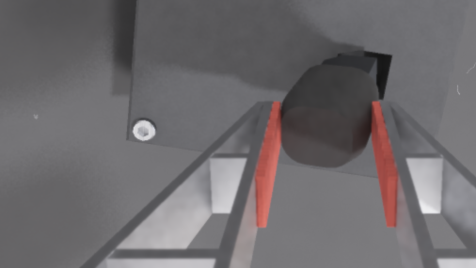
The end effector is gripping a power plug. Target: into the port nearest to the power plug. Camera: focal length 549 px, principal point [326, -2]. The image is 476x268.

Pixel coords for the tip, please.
[350, 77]

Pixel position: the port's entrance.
[361, 73]

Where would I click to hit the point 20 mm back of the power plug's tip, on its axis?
[331, 110]

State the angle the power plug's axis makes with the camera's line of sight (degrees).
26

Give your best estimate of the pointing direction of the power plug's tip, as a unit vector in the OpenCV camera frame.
[0.26, -0.24, 0.94]

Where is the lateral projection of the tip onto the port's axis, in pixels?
[362, 80]

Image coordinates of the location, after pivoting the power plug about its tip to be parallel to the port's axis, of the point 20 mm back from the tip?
[353, 112]

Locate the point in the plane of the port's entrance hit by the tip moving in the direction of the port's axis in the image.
[349, 71]

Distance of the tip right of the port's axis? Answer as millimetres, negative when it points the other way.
-3.1

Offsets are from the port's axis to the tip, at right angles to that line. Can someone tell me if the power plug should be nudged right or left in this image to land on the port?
It should be nudged right.

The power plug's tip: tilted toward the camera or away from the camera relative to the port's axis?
Away

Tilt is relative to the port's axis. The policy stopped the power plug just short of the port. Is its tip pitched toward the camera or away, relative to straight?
Its tip is pitched away from the camera.

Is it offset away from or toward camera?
Toward

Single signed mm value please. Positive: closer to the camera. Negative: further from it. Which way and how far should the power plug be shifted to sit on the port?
-1.0

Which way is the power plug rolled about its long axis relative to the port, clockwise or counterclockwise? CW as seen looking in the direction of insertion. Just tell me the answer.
Counterclockwise

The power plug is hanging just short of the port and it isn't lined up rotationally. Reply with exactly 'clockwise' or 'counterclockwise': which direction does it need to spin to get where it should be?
clockwise

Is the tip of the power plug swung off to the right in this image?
Yes.

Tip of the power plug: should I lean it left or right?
Left.

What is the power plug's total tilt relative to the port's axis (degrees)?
14
